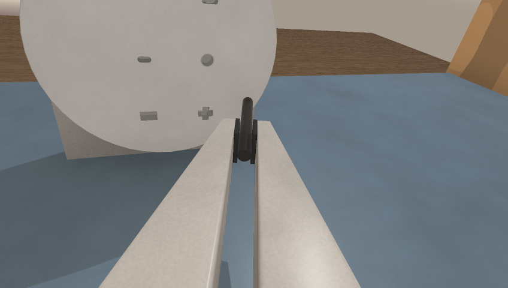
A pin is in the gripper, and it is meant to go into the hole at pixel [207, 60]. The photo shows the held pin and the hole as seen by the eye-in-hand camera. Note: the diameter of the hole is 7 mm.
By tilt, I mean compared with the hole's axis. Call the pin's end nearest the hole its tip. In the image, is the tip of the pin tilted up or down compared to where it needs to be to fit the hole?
down

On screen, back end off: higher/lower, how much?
Higher, 3°

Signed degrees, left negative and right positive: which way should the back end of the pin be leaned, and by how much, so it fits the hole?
+19°

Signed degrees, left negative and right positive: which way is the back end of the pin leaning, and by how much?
-19°

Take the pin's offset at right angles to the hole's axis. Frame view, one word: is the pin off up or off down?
down

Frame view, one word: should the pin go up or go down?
up

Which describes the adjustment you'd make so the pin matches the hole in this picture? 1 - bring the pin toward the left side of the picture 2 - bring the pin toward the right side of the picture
1

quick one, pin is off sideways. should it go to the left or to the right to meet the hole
to the left

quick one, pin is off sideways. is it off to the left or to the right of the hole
to the right
